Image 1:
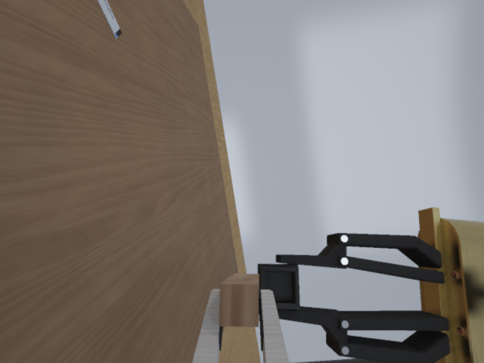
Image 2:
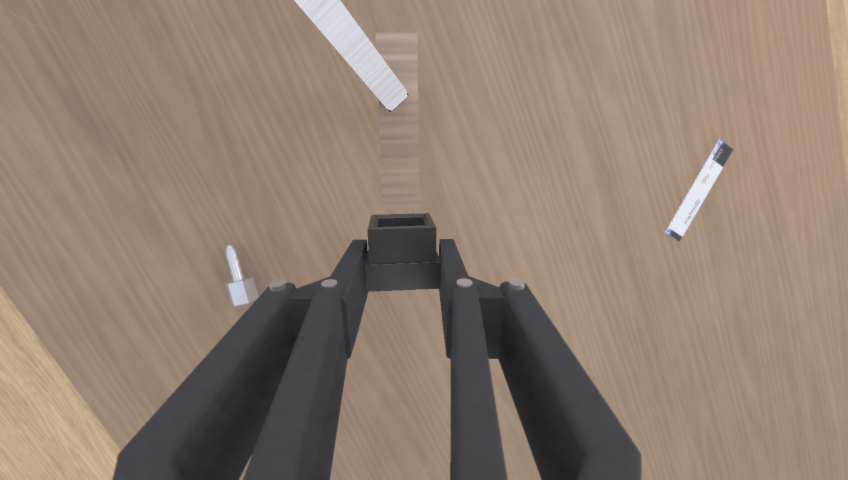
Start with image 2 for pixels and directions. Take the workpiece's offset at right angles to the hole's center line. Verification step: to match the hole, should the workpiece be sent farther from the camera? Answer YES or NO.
NO
